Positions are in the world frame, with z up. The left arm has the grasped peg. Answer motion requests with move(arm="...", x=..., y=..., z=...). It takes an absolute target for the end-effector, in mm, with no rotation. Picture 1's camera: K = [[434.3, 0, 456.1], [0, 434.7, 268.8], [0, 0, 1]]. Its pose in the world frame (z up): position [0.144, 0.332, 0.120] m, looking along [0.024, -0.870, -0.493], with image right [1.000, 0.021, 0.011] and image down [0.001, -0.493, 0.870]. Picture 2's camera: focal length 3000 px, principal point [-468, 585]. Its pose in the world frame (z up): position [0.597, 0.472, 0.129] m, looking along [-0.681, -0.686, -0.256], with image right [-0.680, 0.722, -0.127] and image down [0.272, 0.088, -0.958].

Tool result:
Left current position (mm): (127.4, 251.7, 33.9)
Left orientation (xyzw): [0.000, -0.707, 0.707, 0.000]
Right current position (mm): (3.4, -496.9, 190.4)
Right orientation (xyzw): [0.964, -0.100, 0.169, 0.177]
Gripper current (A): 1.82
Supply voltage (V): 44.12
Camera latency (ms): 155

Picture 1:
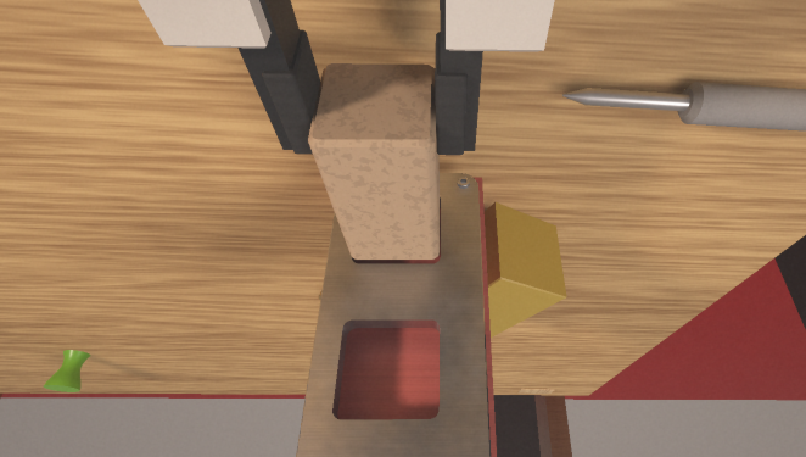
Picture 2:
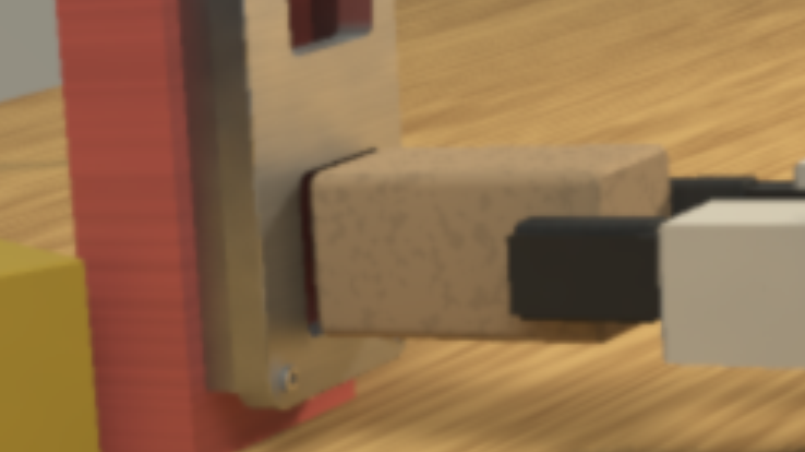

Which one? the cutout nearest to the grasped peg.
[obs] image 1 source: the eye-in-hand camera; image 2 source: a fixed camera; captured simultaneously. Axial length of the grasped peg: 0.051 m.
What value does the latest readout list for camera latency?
155 ms
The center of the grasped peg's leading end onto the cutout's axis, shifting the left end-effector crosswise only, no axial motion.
move(arm="left", x=127.5, y=251.7, z=33.9)
